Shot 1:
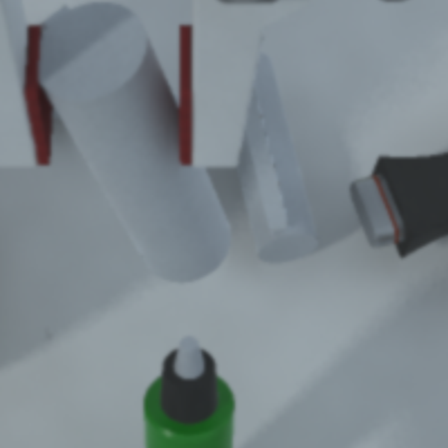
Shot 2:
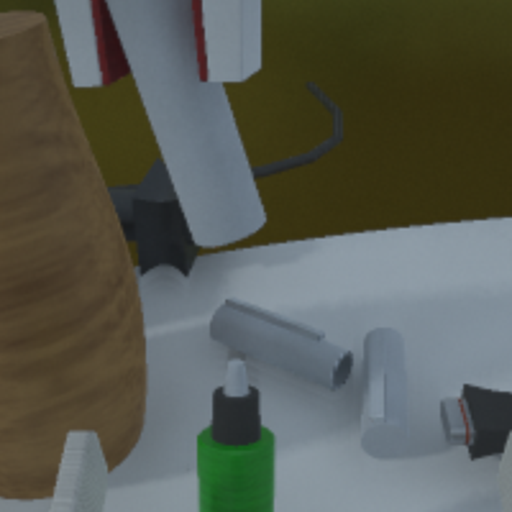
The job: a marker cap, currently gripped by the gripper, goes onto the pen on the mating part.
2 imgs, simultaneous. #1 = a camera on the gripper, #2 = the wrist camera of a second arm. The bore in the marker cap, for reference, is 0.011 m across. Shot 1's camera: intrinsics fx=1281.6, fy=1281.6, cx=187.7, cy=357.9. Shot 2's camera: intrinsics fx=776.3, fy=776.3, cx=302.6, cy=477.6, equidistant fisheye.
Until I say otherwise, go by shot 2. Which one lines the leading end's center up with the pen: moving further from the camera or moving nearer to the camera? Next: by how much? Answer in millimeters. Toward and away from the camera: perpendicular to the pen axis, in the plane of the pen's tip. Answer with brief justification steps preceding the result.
Shot 2: leading end at x=230, y=230, pen at x=236, y=362
Shot 1: leading end at x=186, y=242, pen at x=189, y=343
Let g be the gap along the axis, d the offset away from shot 2's camera, and s the offset to the right in shot 2
s ≈ -1.3 mm
In shot 2 it looks 24.5 mm out along the axis: 0.95 g + 0.32 d = 24.5
In shot 1 it looks 15.1 mm out along the axis: 0.65 g + 0.72 d + 0.26 s = 15.1
Solving: g = 26.7 mm, d = -2.6 mm
Answer: Further, 2.6 mm
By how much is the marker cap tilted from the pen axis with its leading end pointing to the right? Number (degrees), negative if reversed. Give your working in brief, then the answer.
Leading end at x=230, y=230
30 mm back along its center line: x=177, y=79
If it were straight, that would be at x=233, y=69
The difference has a component of 54.2 px to the left
At about 5.75 px/mm, that's 54.2 / 5.75 = 9.4 mm
Its back end leans asin(9.4 / 30) = 18° that way, so its leading end points to the right
Answer: 18
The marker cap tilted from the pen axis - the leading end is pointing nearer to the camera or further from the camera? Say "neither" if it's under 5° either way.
Further
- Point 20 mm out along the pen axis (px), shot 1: x=189, y=260
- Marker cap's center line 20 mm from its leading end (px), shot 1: x=152, y=174
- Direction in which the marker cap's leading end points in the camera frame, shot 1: [0.23, 0.39, 0.89]
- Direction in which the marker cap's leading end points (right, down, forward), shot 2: [0.27, 0.75, 0.61]
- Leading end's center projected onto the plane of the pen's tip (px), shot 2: x=229, y=366
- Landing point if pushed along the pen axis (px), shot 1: x=186, y=355
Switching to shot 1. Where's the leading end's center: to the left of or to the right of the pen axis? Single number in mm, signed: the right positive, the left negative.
-0.4
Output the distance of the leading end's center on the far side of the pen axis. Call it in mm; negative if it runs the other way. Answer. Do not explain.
-2.8
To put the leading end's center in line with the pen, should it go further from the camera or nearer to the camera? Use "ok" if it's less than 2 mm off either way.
Further
